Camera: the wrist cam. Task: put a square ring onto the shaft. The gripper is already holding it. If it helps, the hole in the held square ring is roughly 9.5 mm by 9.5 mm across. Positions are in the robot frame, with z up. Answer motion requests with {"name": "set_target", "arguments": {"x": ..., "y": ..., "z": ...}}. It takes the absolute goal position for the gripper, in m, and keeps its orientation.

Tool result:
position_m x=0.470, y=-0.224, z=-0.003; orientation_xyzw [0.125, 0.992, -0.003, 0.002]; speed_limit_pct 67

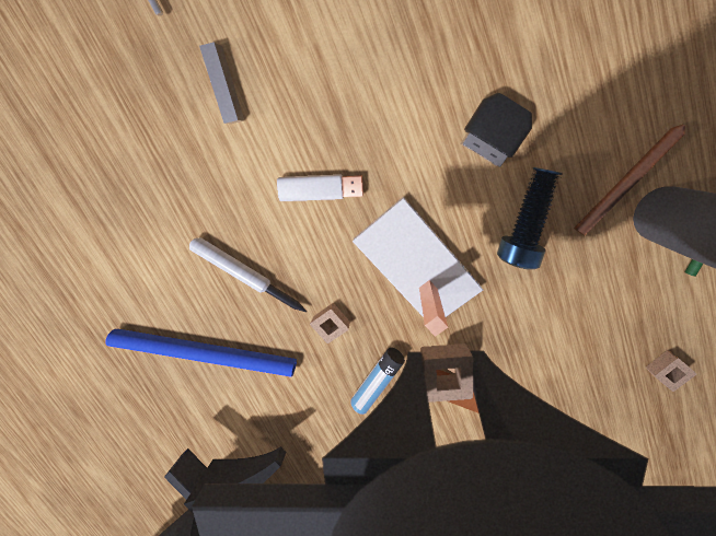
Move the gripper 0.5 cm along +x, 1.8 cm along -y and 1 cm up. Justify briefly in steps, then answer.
Now at x=0.470, y=-0.224, z=-0.003
Move by x=0.005, y=-0.018, z=0.010
x: 0.470 + 0.005 = 0.475
y: -0.224 - 0.018 = -0.242
z: -0.003 + 0.010 = 0.007
Answer: {"name": "set_target", "arguments": {"x": 0.475, "y": -0.242, "z": 0.007}}
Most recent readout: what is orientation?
[0.125, 0.992, -0.003, 0.002]
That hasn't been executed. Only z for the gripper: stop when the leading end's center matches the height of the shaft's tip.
{"name": "set_target", "arguments": {"x": 0.470, "y": -0.224, "z": -0.035}}
